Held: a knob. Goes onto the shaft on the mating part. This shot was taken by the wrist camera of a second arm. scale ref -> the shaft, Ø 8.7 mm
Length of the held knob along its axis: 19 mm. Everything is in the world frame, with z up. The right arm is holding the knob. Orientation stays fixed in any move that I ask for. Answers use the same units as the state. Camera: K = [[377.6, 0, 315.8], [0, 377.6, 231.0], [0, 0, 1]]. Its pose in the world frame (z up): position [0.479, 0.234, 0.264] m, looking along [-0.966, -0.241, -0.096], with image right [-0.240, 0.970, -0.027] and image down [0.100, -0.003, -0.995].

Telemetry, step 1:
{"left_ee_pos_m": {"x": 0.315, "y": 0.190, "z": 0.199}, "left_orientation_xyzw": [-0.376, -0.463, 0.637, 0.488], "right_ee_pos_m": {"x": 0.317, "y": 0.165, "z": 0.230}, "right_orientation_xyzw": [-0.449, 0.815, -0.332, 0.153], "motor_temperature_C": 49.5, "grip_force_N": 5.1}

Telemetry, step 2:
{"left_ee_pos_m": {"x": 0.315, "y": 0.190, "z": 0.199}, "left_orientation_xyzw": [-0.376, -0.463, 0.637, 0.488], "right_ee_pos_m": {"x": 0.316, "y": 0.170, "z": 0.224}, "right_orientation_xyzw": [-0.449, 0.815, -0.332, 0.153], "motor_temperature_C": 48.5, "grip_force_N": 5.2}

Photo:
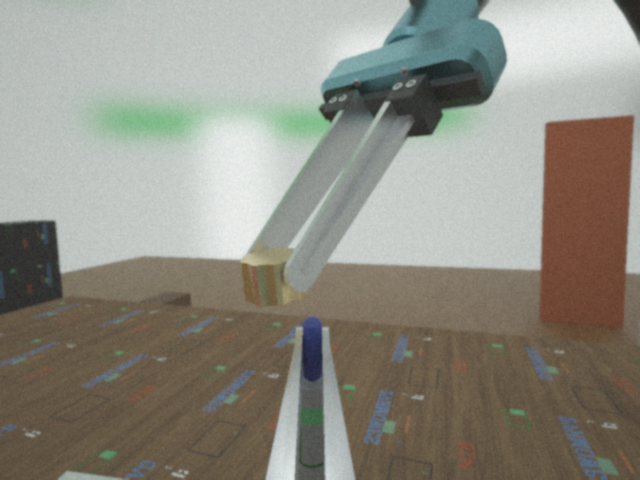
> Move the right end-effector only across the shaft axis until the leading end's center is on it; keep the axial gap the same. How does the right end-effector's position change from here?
{"x": 0.013, "y": 0.021, "z": -0.003}

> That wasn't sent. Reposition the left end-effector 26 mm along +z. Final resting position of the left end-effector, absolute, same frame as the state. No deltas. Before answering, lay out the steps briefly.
Now at {"x": 0.315, "y": 0.190, "z": 0.199}
Move by {"x": 0.000, "y": 0.000, "z": 0.026}
x: 0.315 + 0.000 = 0.315
y: 0.190 + 0.000 = 0.190
z: 0.199 + 0.026 = 0.225
Answer: {"x": 0.315, "y": 0.190, "z": 0.225}

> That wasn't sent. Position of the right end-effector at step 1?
{"x": 0.317, "y": 0.165, "z": 0.230}

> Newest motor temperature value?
48.5 C
